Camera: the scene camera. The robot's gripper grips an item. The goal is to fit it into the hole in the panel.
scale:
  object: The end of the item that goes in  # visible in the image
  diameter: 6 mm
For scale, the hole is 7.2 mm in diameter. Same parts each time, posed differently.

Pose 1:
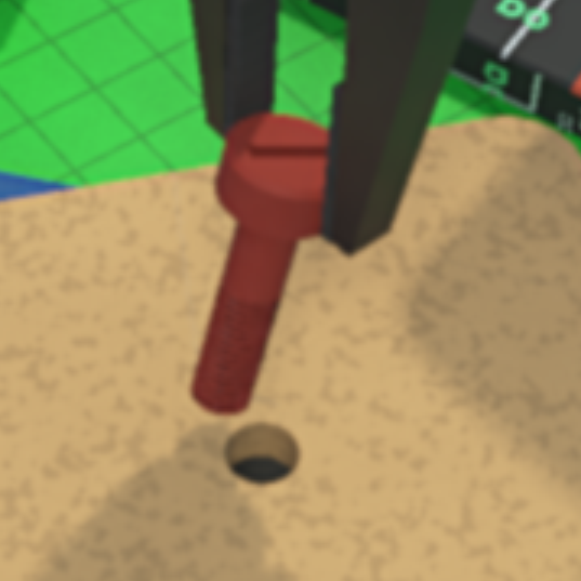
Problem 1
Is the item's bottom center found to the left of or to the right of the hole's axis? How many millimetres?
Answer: left, 4.1 mm
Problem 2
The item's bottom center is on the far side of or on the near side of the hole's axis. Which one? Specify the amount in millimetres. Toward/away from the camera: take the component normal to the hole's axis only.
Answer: far side, 3.0 mm
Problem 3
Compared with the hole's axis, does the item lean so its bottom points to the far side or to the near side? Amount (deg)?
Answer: near side, 10.9°
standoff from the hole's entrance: 4.8 mm

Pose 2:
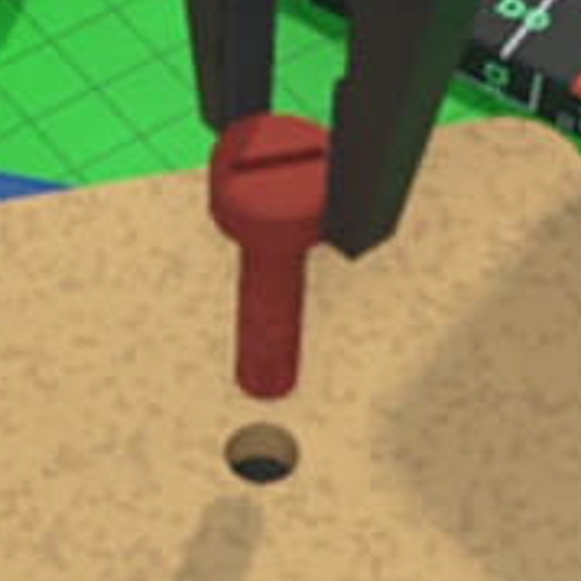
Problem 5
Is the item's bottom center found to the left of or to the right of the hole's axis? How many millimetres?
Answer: 0.0 mm
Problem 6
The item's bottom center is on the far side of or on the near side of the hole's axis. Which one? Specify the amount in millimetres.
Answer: 0.0 mm
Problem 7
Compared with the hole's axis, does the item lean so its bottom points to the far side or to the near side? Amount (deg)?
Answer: 0.0°
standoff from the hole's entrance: 12.0 mm

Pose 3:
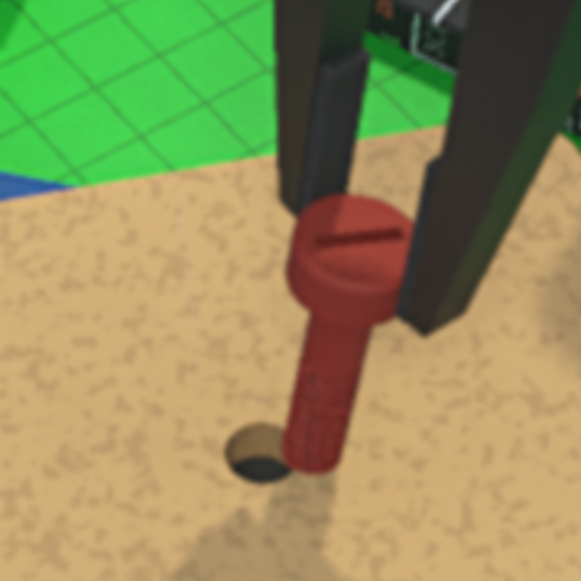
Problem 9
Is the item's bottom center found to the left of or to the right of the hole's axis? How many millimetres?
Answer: right, 4.6 mm
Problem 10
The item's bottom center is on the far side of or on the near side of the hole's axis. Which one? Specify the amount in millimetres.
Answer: near side, 0.7 mm
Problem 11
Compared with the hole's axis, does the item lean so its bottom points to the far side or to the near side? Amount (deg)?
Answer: near side, 4.0°
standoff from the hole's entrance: 1.7 mm

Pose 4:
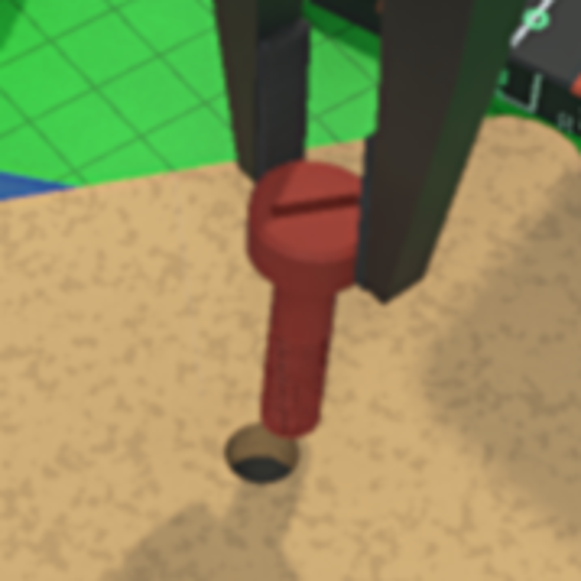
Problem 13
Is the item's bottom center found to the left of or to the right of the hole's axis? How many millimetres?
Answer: right, 2.3 mm
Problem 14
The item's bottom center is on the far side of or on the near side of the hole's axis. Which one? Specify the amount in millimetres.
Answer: far side, 2.2 mm
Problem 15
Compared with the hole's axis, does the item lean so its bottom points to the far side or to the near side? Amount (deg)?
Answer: near side, 1.5°
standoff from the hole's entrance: 3.3 mm

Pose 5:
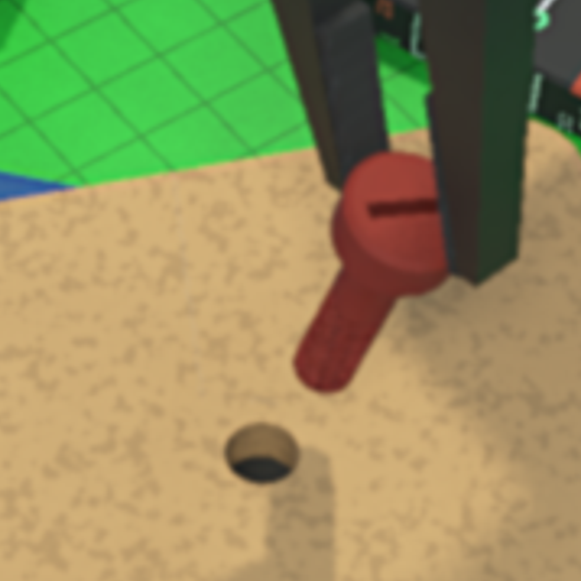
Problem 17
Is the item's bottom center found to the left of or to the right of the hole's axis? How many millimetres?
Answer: right, 5.0 mm
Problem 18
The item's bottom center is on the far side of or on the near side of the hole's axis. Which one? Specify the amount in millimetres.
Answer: far side, 4.1 mm
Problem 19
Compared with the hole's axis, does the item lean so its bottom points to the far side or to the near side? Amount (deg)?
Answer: far side, 8.5°
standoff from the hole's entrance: 8.6 mm

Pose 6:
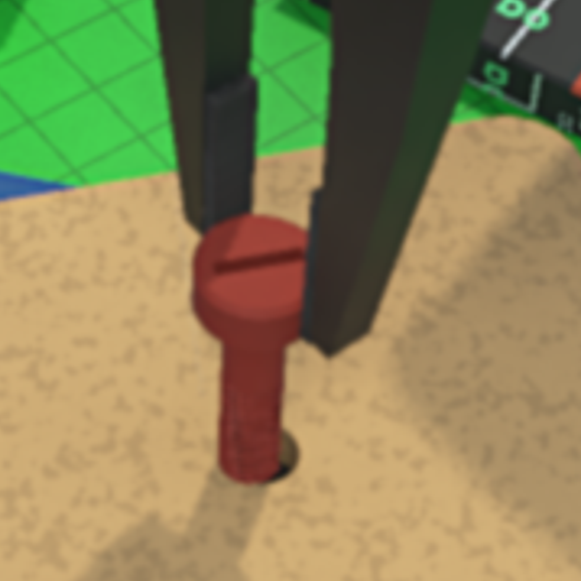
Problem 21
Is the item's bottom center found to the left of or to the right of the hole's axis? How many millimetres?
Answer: left, 1.3 mm
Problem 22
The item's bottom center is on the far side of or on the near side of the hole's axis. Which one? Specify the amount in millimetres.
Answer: near side, 1.0 mm
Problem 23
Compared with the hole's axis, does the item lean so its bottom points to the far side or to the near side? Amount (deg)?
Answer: near side, 0.2°
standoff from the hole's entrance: 0.2 mm

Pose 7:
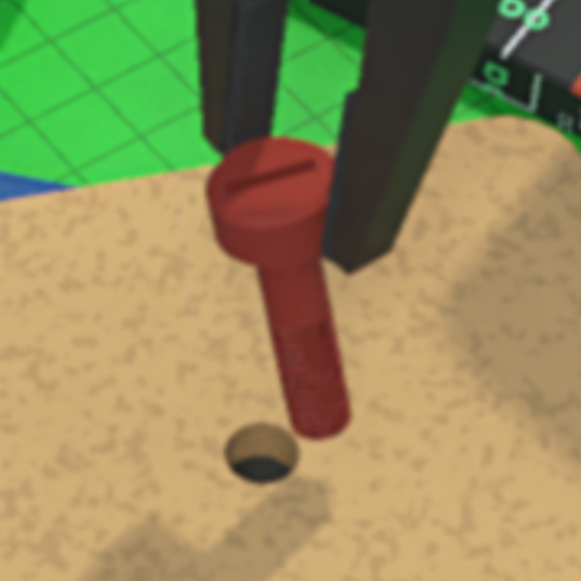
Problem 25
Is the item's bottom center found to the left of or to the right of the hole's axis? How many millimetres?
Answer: right, 5.2 mm
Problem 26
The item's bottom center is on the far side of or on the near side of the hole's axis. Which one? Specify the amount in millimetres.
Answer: near side, 0.7 mm
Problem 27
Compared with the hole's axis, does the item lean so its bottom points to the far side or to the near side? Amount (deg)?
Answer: near side, 8.0°
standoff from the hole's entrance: 7.1 mm

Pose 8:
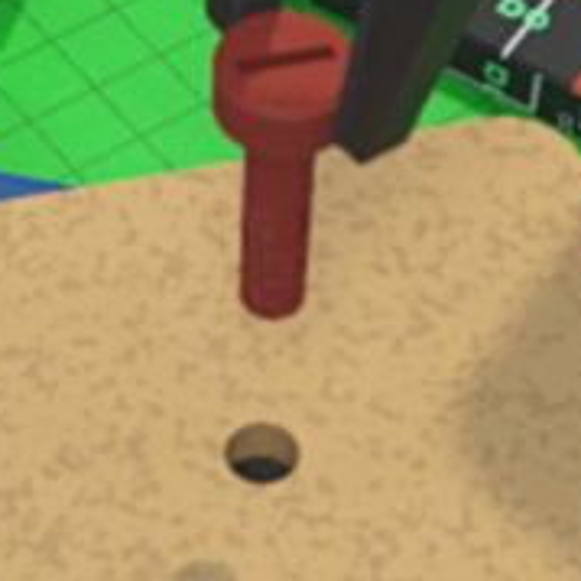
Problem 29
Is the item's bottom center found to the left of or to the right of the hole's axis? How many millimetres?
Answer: right, 0.1 mm
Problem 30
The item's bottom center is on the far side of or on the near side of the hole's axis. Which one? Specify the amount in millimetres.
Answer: far side, 0.2 mm
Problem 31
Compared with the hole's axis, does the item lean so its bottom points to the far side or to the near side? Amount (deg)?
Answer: 0.0°
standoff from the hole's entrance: 23.4 mm
